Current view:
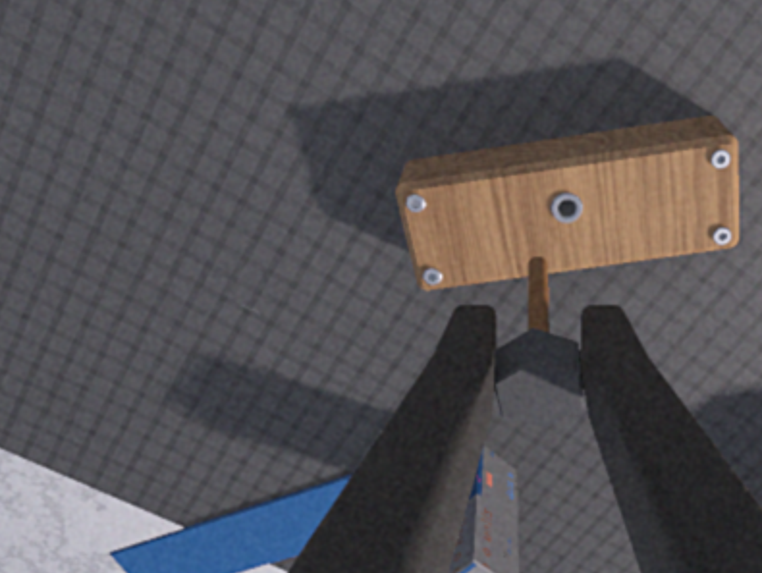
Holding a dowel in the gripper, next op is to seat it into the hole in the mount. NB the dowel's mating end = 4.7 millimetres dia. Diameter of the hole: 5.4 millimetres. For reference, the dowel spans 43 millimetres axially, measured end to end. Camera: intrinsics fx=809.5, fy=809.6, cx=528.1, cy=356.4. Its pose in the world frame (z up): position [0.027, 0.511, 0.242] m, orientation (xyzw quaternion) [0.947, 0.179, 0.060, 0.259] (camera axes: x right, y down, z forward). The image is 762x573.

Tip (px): (537,263)
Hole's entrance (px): (567,209)
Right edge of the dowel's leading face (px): (547,262)
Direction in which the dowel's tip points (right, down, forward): [0.00, -0.69, 0.72]
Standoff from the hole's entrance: 43 mm
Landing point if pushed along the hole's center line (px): (532,199)
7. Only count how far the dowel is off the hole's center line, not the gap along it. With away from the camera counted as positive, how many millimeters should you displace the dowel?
4 mm
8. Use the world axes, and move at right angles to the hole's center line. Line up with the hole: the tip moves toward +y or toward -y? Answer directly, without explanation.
+y
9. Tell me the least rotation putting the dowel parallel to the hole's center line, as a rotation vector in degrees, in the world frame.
[-13, -4, 0]
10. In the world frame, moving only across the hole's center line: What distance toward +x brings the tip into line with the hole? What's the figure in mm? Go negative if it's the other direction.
10
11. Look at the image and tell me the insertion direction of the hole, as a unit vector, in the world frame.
[0.00, 0.00, -1.00]
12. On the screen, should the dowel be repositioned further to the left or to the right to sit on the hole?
It should be repositioned further to the right.
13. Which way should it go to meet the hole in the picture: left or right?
Right
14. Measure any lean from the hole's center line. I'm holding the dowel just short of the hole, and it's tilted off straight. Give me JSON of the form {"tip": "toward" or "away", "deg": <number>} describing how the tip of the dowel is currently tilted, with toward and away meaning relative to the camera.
{"tip": "toward", "deg": 13}
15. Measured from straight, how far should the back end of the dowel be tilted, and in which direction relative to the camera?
13°, toward the camera
